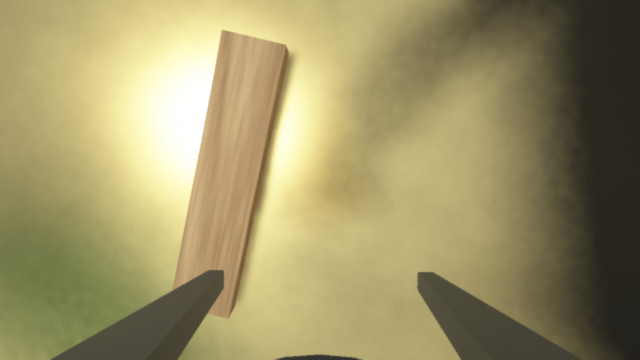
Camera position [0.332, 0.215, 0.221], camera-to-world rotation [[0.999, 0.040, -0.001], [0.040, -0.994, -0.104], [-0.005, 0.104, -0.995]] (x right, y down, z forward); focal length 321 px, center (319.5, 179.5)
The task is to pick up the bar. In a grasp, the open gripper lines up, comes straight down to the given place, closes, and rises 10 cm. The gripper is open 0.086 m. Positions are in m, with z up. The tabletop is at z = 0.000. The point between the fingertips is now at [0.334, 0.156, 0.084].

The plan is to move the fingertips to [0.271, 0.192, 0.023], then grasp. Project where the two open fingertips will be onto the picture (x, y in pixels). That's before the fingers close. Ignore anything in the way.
[152, 179] and [290, 180]

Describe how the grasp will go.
The fingers miss it, and close on air.
